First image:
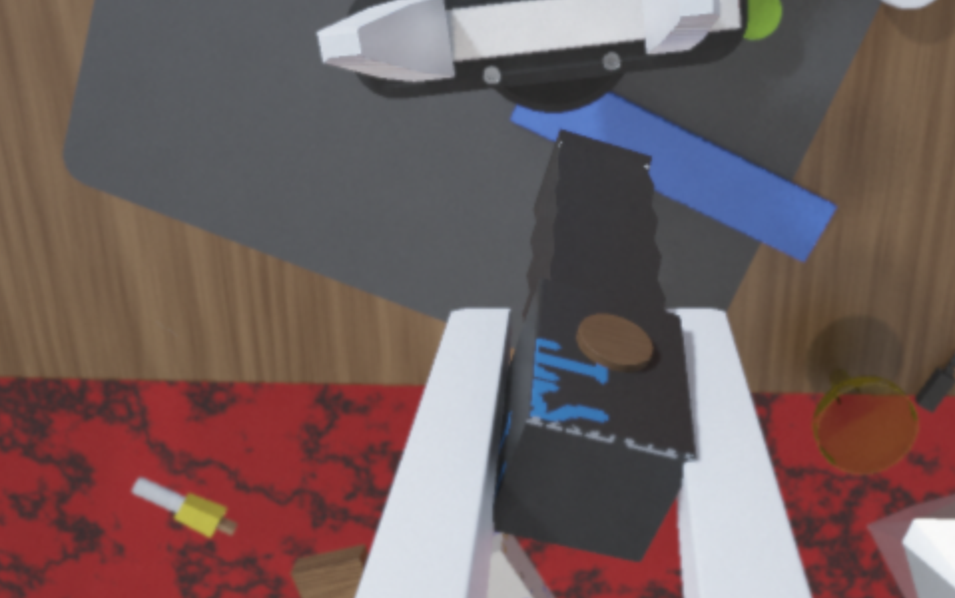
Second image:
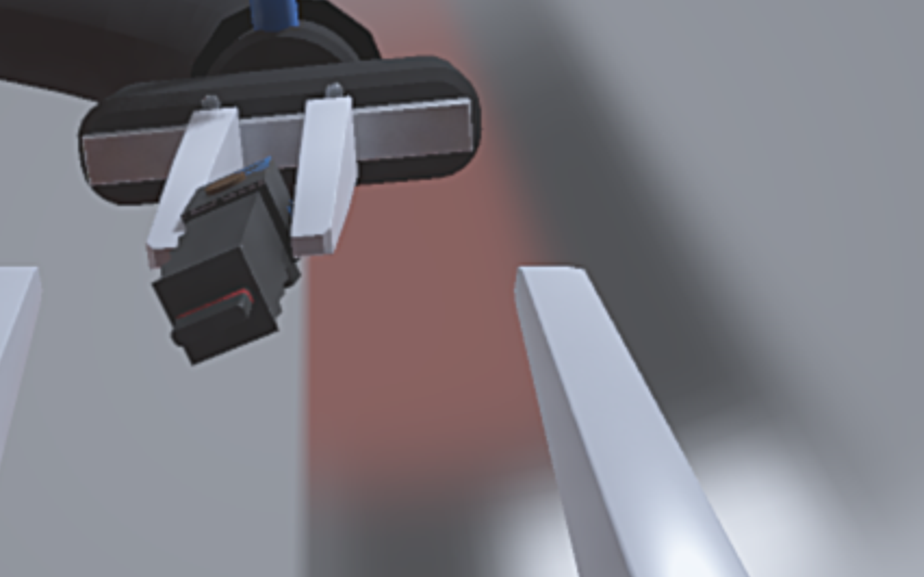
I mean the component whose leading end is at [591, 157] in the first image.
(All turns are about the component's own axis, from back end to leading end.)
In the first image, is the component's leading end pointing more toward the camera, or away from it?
Away
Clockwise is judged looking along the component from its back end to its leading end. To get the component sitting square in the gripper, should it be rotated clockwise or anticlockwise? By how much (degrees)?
18 degrees anticlockwise
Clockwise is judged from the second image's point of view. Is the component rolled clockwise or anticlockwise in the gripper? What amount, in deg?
18 degrees anticlockwise
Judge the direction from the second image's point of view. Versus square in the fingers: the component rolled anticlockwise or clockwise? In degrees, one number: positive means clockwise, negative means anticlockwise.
-18
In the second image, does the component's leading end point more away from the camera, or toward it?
Toward
